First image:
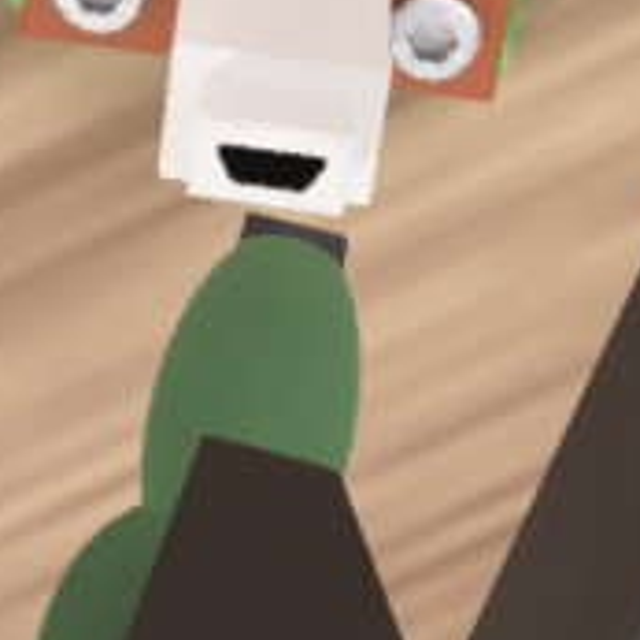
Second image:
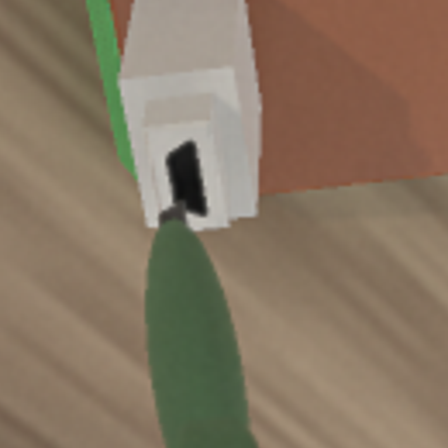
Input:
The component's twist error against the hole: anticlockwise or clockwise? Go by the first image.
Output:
The twist error is clockwise.
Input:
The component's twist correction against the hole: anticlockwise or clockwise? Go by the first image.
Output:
The twist correction is anticlockwise.
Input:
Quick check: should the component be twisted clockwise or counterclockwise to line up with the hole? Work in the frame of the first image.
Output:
counterclockwise
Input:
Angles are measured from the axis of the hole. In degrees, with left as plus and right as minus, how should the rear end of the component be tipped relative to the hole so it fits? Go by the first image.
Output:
-4°
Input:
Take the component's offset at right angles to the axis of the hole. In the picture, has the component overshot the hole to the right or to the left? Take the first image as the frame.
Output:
It has overshot to the right.
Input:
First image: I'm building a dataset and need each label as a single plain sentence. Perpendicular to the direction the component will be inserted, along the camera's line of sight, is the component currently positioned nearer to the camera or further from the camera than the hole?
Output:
It is positioned further from the camera.
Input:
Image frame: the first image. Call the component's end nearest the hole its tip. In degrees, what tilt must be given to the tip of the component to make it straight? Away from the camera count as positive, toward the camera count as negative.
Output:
-8°
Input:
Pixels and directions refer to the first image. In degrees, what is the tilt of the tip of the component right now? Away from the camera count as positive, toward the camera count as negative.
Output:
+8°
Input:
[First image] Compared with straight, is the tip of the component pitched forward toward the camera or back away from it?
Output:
The tip is pitched back away from the camera.
